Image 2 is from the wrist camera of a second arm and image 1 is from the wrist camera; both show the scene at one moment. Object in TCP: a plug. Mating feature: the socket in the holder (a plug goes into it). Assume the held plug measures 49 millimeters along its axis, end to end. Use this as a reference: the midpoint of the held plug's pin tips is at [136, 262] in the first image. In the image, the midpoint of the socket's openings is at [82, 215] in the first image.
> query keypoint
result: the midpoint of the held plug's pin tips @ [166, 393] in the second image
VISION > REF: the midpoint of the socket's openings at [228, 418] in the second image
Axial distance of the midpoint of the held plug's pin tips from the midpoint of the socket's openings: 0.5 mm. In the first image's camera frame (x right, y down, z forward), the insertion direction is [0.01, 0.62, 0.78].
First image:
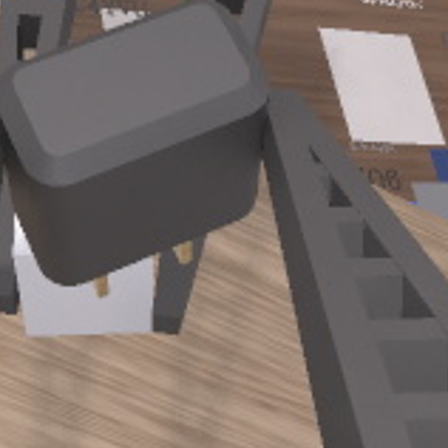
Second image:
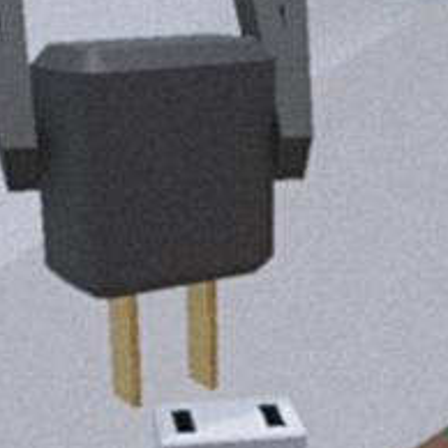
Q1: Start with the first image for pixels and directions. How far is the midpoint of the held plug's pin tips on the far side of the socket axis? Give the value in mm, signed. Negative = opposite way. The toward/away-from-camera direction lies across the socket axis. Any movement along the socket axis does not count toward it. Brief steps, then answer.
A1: The first image: tip at [136, 262], socket at [82, 215]
The second image: tip at [166, 393], socket at [228, 418]
Let g be the gap along the axis, d the offset away from the first image's camera, and s the offset to the right in the first image
s ≈ 7.3 mm
In the first image it looks -7.4 mm out along the axis: 0.53 g + 0.85 d - 0.03 s = -7.4
In the second image it looks 3.6 mm out along the axis: 0.89 g - 0.44 d - 0.1 s = 3.6
Solving: g = 0.5 mm, d = -8.8 mm
=> -8.8
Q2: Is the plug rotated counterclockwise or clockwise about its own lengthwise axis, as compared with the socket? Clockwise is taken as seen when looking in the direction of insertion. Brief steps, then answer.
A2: Across its tip, its midline runs from [90, 281] to [181, 244]
Matched to the socket, that would run from [86, 263] to [186, 261]
So it's rolled about 22° counterclockwise
=> counterclockwise
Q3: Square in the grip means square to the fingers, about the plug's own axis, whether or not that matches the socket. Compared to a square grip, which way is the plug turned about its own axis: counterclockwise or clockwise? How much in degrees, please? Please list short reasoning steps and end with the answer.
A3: Across its tip, its midline runs from [90, 281] to [181, 244]
Square in the fingers, that would run from [86, 263] to [186, 261]
So it's rolled about 22° counterclockwise
=> counterclockwise, 22°
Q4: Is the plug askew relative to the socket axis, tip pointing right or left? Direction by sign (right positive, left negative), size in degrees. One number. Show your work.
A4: Tip at [136, 262]
30 mm back along its center line: [133, 159]
If it were straight, that would be at [131, 143]
The difference has a component of 1.0 px right
At about 7.9 px/mm, that's 1.0 / 7.9 = 0.1 mm
Its tail end leans asin(0.1 / 30) = 0° that way
=> 0
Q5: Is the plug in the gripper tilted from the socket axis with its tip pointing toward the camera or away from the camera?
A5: away
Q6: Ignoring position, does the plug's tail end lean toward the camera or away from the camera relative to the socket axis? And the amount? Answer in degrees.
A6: toward, 5°
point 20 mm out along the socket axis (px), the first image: [75, 137]
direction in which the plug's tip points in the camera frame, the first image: [-0.01, 0.56, 0.83]
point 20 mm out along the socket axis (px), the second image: [229, 285]
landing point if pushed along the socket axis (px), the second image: [166, 396]
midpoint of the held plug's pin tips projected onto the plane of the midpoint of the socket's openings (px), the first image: [136, 264]
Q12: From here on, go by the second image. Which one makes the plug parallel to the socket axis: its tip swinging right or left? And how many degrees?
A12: left, 1°
